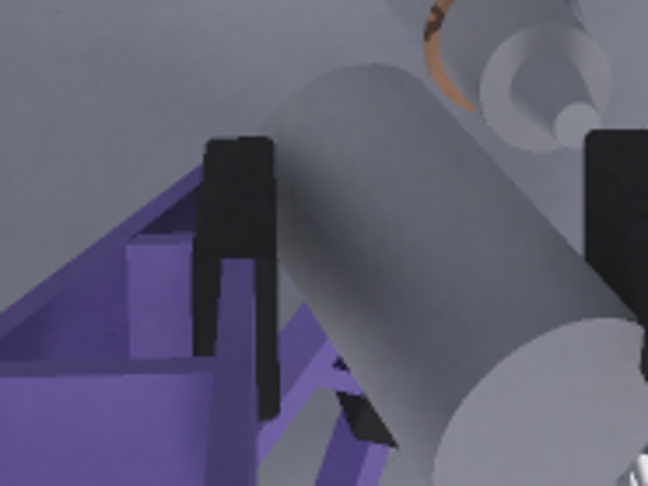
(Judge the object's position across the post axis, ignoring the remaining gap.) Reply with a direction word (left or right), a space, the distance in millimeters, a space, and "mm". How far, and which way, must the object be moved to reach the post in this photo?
right 23 mm
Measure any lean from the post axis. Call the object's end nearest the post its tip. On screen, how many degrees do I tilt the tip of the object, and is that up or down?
13°, down
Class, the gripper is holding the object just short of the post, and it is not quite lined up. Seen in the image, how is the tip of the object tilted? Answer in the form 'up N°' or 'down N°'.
up 13°
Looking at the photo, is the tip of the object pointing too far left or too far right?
It's pointing too far left.
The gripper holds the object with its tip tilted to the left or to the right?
The tip is tilted to the left.
